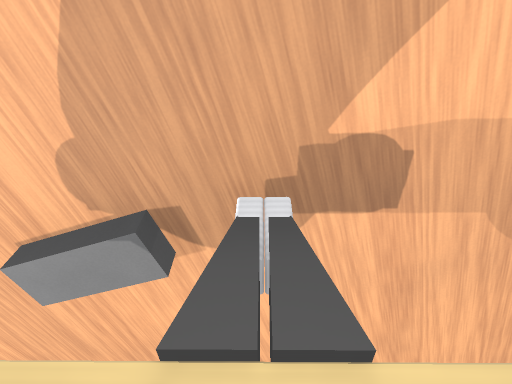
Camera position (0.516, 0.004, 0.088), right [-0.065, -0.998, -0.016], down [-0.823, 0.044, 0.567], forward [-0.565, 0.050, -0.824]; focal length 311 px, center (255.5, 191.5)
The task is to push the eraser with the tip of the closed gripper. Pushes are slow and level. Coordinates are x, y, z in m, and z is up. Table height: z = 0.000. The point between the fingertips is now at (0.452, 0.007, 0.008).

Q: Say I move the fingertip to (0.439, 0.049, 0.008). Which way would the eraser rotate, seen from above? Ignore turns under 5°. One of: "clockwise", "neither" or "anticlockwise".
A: neither

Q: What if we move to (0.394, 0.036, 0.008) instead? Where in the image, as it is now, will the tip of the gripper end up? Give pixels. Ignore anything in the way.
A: (204, 320)

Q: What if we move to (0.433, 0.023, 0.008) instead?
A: (223, 256)
